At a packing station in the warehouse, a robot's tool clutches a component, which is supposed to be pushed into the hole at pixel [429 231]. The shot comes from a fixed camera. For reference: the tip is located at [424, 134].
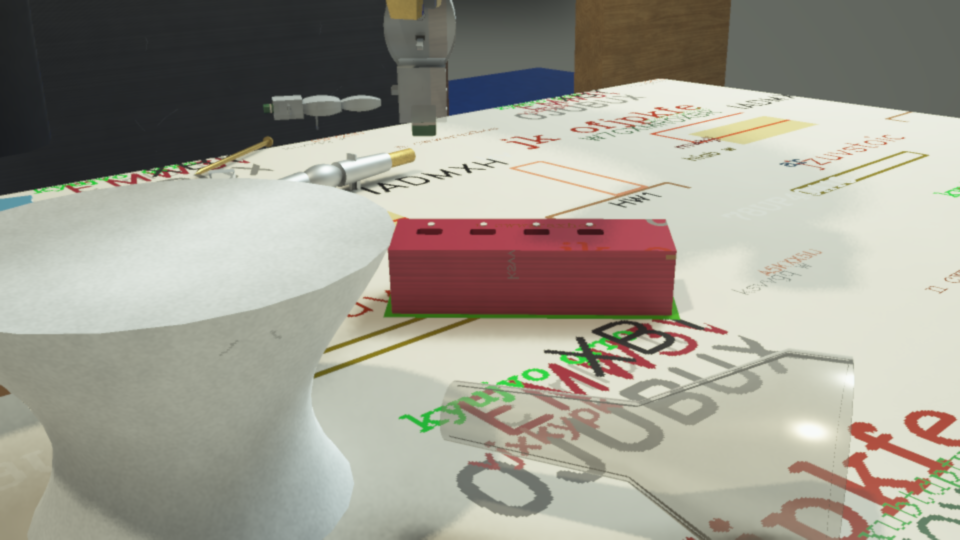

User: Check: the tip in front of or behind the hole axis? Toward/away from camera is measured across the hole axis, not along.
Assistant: behind
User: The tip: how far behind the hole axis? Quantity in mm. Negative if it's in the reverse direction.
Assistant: 9.8
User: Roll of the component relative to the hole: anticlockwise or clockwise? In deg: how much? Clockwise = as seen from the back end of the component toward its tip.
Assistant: anticlockwise, 5.1°
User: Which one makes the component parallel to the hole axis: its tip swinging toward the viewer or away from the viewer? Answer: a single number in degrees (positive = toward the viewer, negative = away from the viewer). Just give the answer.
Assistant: 1.5
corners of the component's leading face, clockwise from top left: [412, 132], [436, 131], [436, 136], [411, 136]
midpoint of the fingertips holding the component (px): [416, 11]
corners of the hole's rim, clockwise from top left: [417, 228], [443, 228], [441, 234], [415, 234]
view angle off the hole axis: 67.0°
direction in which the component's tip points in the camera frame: [0.01, 0.89, 0.45]
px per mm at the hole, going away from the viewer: 1.3
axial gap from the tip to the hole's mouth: 26.7 mm
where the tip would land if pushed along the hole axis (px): [428, 219]
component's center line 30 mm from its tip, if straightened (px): [419, 29]
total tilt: 1.5°
